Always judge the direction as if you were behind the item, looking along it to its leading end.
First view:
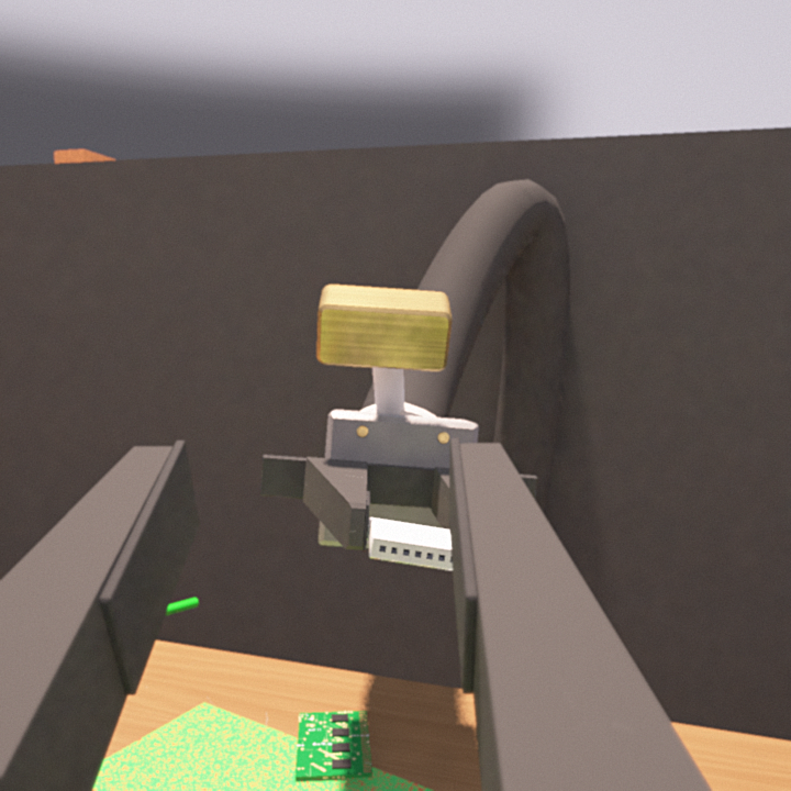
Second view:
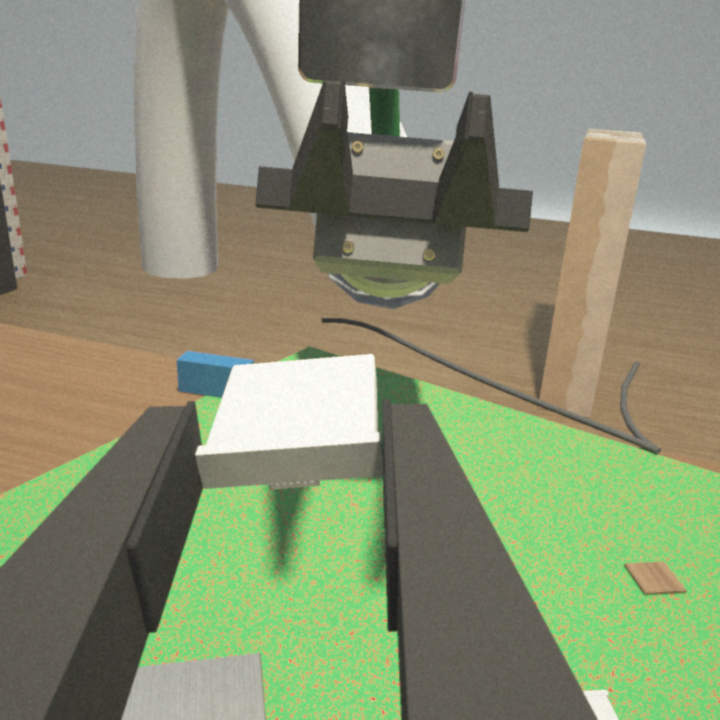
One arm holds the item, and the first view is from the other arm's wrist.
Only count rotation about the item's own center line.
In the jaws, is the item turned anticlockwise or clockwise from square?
Anticlockwise
